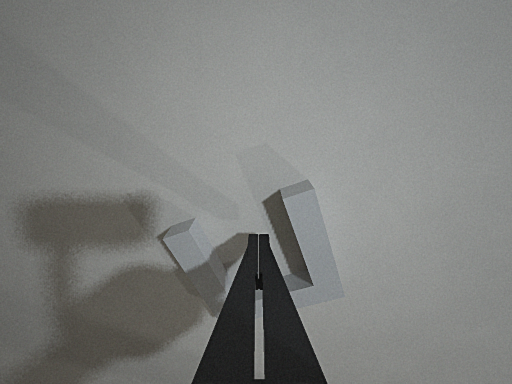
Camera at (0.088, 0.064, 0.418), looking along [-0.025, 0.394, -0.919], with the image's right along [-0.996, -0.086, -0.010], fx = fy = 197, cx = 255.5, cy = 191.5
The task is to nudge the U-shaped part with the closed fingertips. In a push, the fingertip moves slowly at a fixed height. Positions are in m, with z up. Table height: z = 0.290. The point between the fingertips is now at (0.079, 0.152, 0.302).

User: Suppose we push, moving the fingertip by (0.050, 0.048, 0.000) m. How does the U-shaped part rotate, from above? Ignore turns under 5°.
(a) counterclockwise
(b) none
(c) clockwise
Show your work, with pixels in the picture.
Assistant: The push goes from (258, 241) to (190, 285).
In the picture, it goes mostly left.
The center of mass is at (264, 270).
The push's line passes above the center of mass.
Pushing left, above the center of mass, turns it counterclockwise.
Answer: a

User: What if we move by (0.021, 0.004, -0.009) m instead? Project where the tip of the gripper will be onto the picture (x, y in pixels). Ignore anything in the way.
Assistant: (230, 236)

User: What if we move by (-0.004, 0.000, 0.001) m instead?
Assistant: (264, 242)
